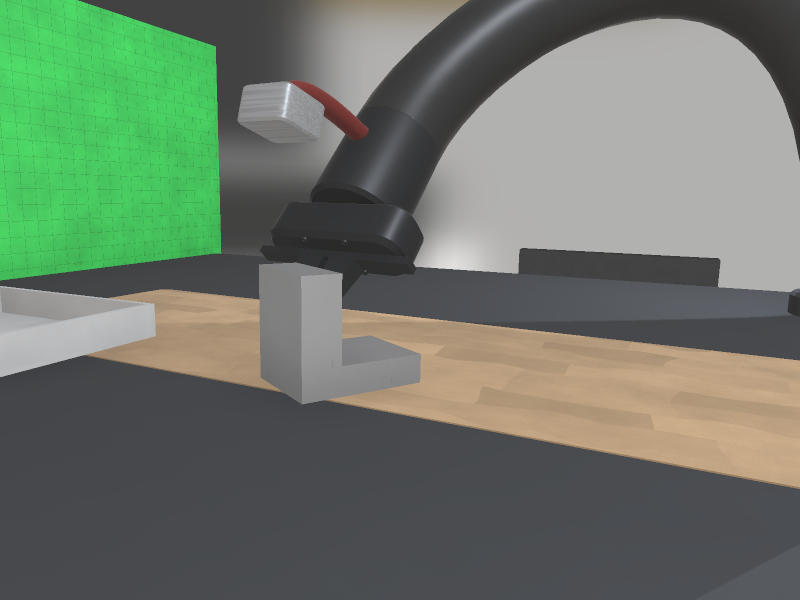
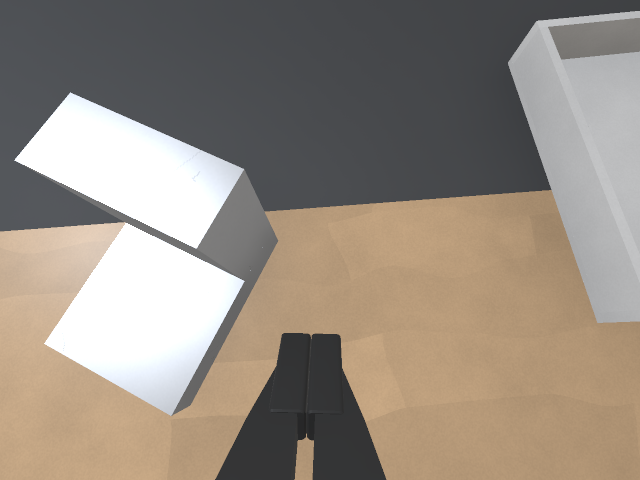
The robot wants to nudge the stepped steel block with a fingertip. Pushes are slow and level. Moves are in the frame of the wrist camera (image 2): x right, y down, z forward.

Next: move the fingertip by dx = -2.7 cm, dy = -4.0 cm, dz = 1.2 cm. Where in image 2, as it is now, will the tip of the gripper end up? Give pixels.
[245, 239]

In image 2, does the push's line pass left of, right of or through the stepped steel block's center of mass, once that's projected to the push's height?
Right of it

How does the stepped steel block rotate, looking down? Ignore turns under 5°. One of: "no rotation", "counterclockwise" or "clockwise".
counterclockwise

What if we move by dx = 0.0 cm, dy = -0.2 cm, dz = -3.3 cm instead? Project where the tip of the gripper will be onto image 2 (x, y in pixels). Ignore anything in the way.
[307, 380]

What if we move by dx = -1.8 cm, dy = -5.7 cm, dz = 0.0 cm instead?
[263, 193]
